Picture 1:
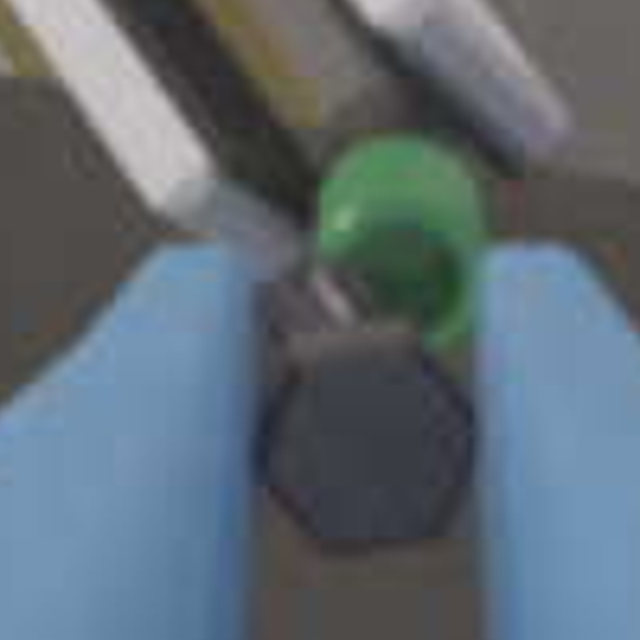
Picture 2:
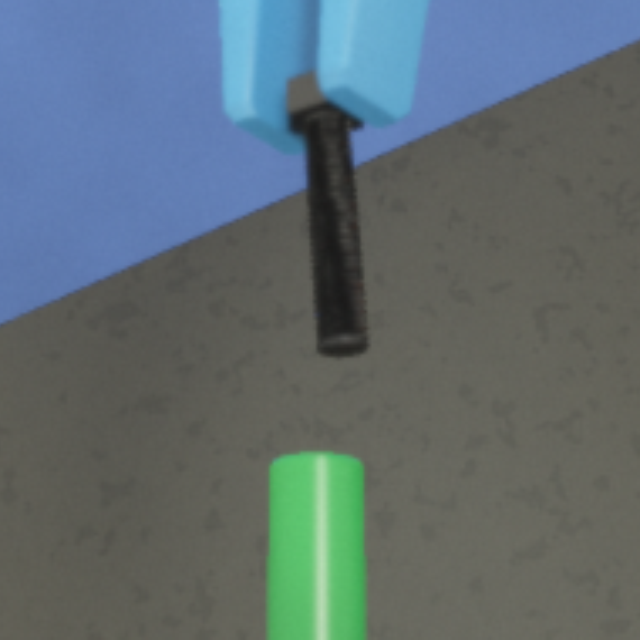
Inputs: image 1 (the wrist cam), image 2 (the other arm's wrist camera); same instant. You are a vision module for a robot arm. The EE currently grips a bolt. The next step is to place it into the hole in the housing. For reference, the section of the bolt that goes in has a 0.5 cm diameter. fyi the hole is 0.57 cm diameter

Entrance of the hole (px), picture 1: [402, 280]
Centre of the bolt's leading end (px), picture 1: [320, 305]
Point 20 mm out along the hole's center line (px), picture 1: [408, 375]
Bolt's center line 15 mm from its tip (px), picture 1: [345, 379]
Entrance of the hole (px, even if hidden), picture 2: [316, 462]
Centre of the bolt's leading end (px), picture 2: [343, 349]
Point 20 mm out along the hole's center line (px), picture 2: [316, 243]
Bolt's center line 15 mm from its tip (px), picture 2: [331, 195]
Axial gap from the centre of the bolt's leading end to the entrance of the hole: 9.1 mm
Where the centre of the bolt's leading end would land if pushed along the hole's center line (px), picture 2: [344, 455]
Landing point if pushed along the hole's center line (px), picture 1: [322, 266]
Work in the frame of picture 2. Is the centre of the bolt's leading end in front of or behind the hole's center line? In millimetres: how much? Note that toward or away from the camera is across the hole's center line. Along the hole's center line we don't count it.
2.9 mm in front
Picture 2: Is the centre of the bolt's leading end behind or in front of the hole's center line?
In front
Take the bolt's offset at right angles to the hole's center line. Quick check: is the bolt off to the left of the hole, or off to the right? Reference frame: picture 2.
It's off to the right.
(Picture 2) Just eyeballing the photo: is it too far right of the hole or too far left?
It's too far right.
